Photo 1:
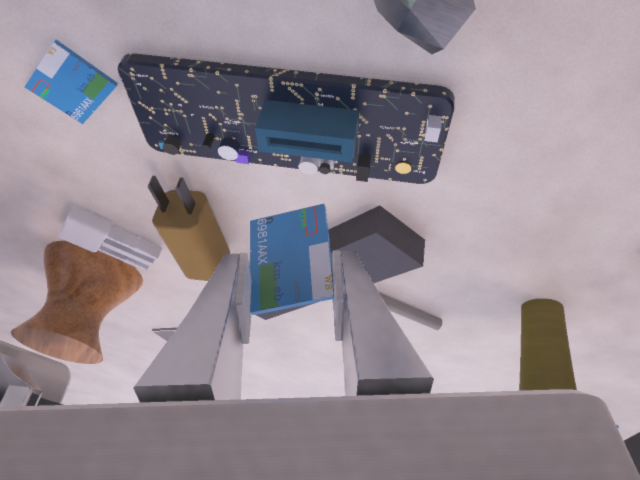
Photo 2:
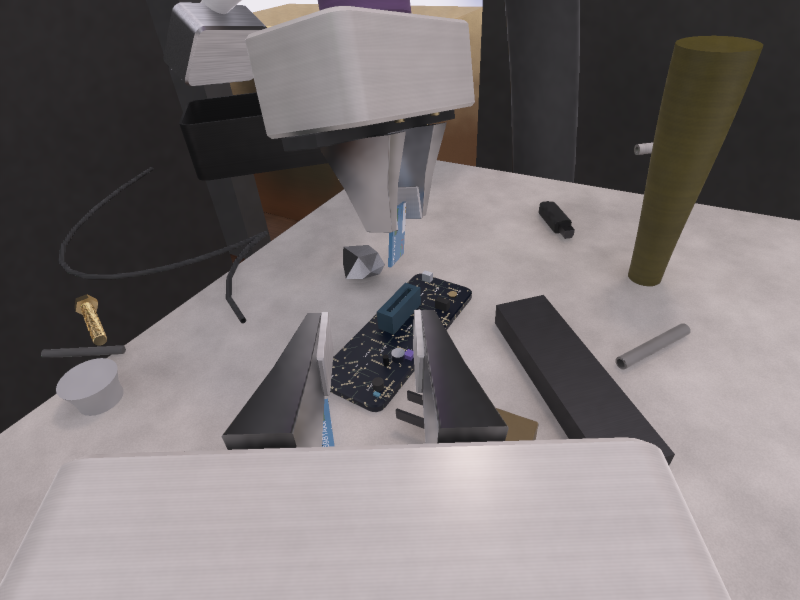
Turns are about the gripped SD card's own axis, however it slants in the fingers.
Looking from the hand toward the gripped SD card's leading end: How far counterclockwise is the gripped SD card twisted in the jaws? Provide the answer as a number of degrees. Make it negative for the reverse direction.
15.8

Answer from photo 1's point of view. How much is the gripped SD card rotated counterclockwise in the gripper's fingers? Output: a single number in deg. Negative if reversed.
15.8

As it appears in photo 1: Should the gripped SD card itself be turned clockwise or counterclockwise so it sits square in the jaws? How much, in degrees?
Clockwise, 15.8 degrees

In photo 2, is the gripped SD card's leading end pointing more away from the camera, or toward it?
Away
